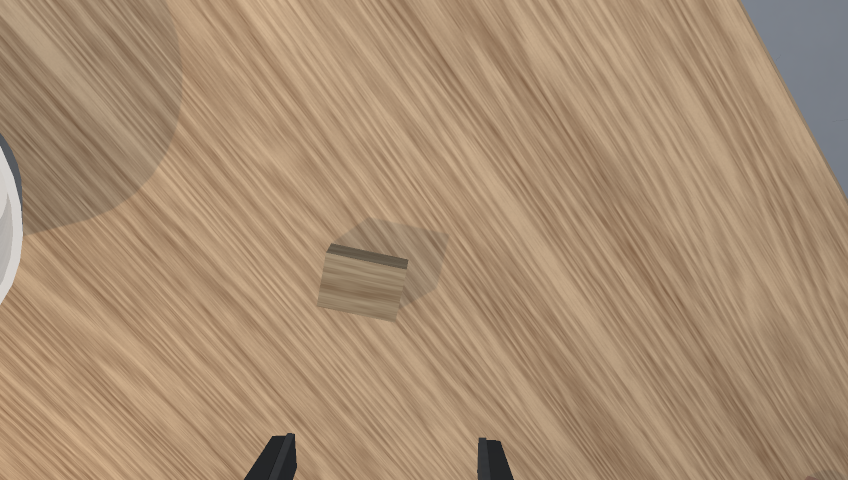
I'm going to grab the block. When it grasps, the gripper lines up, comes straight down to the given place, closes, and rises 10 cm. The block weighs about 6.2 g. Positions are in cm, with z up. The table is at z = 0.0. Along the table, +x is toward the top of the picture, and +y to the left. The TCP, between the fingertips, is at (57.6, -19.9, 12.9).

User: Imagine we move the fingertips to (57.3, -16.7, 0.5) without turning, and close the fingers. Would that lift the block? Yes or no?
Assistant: No

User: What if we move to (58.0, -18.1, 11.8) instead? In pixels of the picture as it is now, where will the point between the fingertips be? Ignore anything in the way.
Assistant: (317, 412)

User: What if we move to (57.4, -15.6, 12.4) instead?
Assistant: (209, 445)
